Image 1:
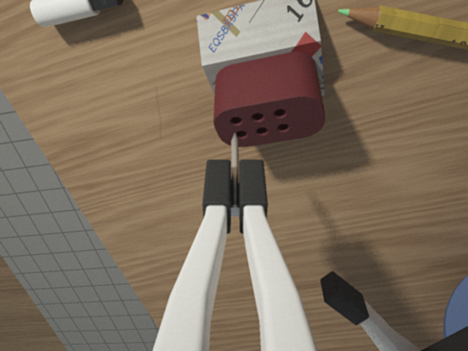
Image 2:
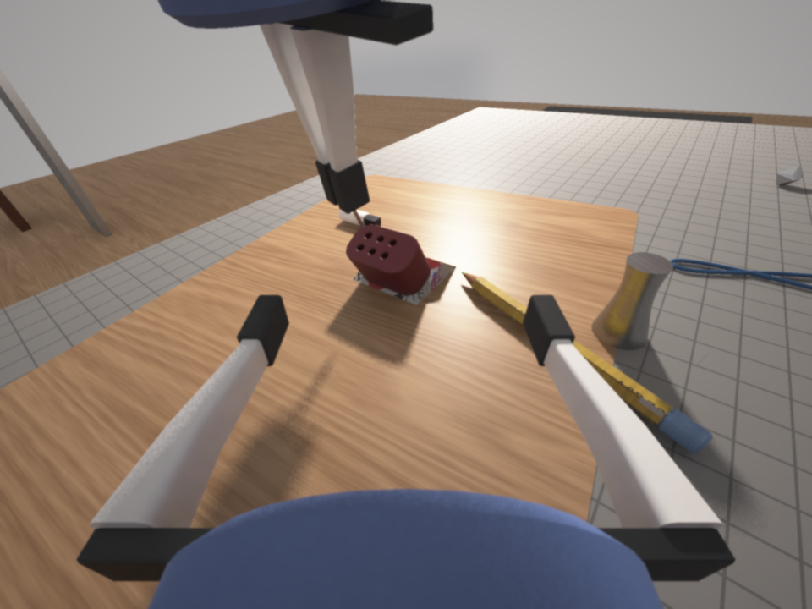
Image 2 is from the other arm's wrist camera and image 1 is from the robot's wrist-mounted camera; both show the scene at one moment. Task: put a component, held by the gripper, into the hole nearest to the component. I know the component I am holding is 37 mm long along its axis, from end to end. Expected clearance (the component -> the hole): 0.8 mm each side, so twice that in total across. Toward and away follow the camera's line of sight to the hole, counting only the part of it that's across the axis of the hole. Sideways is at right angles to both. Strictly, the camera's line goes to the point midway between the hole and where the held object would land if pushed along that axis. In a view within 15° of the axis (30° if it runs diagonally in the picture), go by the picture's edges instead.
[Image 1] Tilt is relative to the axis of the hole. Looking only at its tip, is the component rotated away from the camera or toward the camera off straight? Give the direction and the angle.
Away from the camera, 4°

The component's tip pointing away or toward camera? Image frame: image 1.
away

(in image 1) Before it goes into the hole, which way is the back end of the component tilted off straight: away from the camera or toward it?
The back end is tilted 4° toward the camera.
